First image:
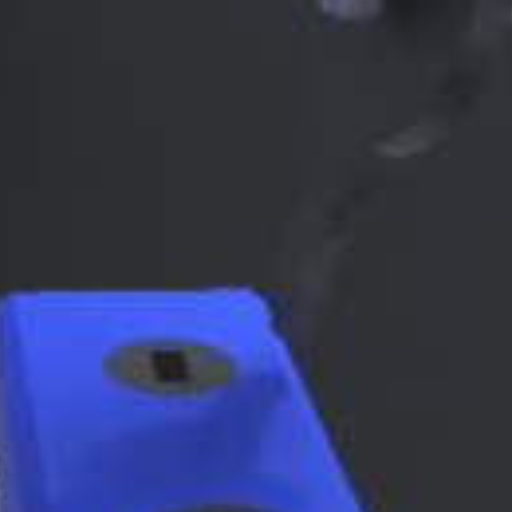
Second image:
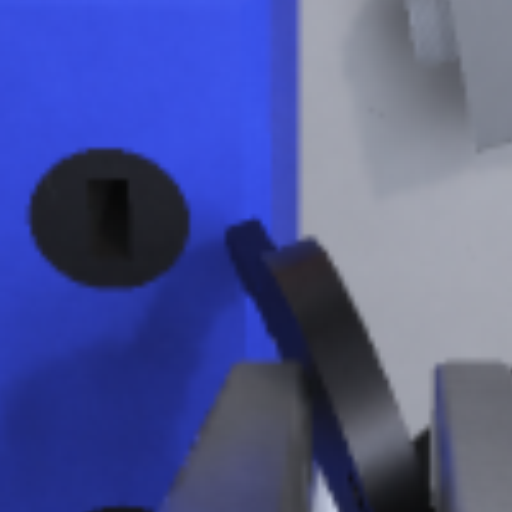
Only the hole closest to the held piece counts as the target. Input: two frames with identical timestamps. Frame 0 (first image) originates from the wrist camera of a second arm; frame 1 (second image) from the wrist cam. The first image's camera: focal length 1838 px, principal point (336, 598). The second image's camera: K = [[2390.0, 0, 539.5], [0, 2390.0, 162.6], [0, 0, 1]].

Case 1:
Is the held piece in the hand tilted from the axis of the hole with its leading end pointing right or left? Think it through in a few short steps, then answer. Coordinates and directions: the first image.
Leading end at (285, 335)
20 mm back along its center line: (360, 127)
If it were straight, that would be at (300, 121)
The difference has a component of 62.3 px right
At about 11.48 px/mm, that's 62.3 / 11.48 = 5.4 mm
Its back end leans asin(5.4 / 20) = 16° that way, so its leading end points left
Answer: Left
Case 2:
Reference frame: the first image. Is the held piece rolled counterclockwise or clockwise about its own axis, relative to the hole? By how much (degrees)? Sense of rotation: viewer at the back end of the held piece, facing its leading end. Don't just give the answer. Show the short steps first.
Across its leading end, its midline runs from (273, 333) to (297, 337)
Matched to the hole, that would run from (272, 331) to (299, 339)
So it's rolled about 15° counterclockwise
Answer: Counterclockwise, 15°
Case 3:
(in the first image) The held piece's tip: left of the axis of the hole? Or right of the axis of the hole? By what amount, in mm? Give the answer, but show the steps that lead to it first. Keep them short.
Leading end at (285, 335), hole at (170, 366)
Gap along the axis ≈ 3.0 mm
Pushed straight in, it lands at (283, 365)
Its miss has a component of 113.1 px right
Scale that way ≈ 10.87 px/mm
Offset = 113.1 / 10.87 = 10.4 mm
Answer: Right, 10.4 mm
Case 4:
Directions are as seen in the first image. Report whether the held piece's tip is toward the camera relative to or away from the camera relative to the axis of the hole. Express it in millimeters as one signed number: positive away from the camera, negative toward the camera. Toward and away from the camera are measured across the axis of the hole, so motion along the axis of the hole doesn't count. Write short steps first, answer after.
The first image: leading end at (285, 335), hole at (170, 366)
The second image: leading end at (243, 243), hole at (109, 219)
Let g be the gap along the axis, d the offset away from the first image's camera, and s the offset to the right in the first image
s ≈ 10.4 mm
In the first image it looks 3.2 mm out along the axis: 0.91 g + 0.41 d - 0.01 s = 3.2
In the second image it looks -0.7 mm out along the axis: 0.47 g - 0.88 d - 0.07 s = -0.7
Solving: g = 2.9 mm, d = 1.5 mm
Answer: 1.5
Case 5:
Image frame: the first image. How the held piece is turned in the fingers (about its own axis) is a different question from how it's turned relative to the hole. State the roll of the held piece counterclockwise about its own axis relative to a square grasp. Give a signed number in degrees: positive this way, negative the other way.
16
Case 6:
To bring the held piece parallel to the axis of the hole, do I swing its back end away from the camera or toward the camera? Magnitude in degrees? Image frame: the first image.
Toward, 7°
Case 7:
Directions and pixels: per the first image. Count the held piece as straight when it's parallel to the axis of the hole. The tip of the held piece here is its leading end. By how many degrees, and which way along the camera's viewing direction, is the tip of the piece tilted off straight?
7° toward the camera
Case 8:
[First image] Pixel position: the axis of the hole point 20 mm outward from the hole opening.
(177, 153)
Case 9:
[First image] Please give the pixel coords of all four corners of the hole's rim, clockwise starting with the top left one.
(148, 350), (182, 350), (193, 381), (158, 382)
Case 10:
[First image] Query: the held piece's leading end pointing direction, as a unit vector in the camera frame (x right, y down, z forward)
[-0.34, 0.86, 0.38]
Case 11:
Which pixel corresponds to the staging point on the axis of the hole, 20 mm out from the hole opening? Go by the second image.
(76, 349)
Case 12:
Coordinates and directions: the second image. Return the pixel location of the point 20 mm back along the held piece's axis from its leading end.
(308, 355)
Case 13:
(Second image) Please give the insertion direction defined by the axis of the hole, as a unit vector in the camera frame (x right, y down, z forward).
[-0.05, -0.43, 0.90]
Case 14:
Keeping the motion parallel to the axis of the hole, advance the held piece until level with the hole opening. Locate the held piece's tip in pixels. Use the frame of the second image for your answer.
(246, 225)
